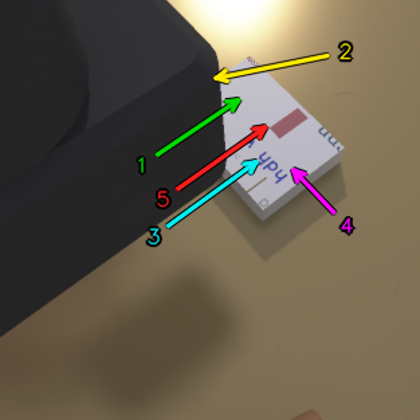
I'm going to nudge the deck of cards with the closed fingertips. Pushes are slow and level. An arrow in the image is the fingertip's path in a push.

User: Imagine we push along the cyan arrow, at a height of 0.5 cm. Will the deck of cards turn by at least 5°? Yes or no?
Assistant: Yes

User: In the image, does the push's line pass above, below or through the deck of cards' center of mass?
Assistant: Below it

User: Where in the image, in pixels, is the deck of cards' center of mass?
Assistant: [255, 134]

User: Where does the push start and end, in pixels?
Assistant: From [168, 225] to [256, 162]
